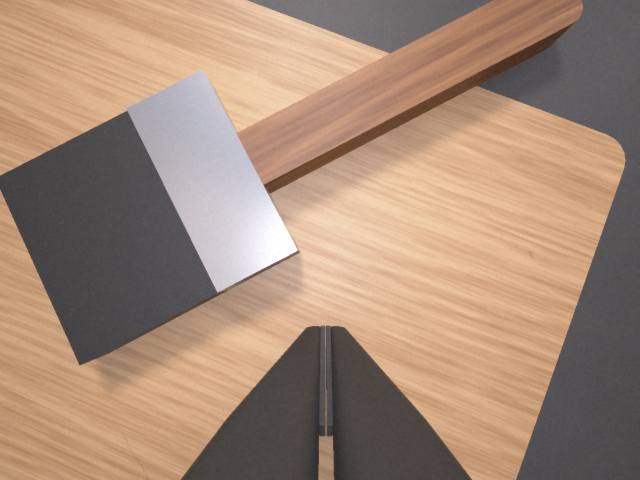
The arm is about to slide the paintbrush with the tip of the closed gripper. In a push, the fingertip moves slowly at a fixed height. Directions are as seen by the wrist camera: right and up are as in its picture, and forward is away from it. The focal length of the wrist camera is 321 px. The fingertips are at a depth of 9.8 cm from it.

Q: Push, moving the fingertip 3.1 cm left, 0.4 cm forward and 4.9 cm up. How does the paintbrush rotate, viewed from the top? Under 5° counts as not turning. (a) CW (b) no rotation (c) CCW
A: a

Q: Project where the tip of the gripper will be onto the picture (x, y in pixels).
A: (229, 172)
